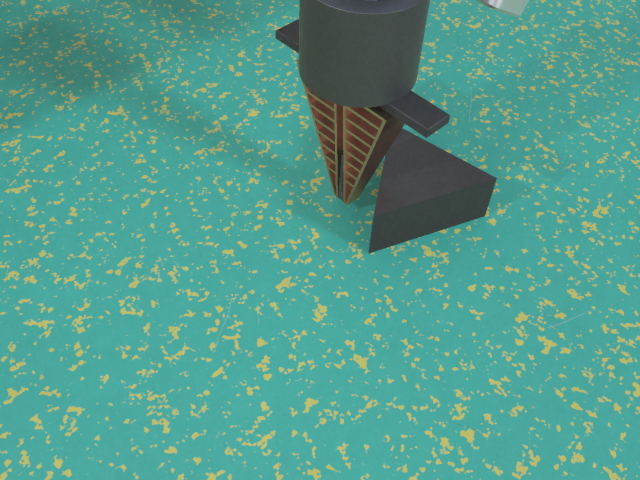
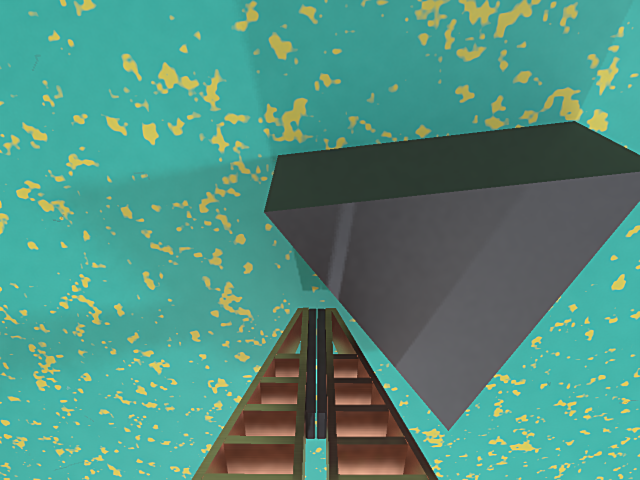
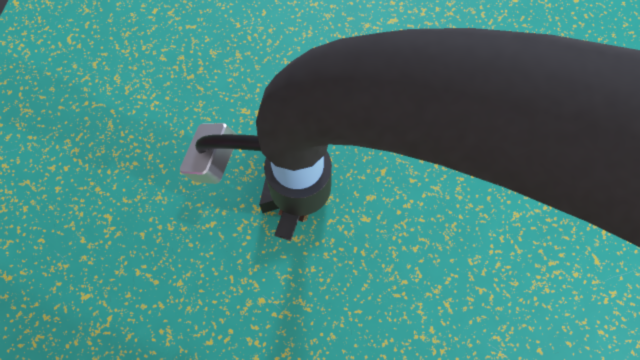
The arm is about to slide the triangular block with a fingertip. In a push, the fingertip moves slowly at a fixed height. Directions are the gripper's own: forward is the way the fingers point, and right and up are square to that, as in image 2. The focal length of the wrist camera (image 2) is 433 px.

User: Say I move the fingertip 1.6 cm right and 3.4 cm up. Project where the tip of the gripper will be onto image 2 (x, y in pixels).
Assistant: [376, 224]

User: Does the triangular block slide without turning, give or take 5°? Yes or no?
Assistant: No
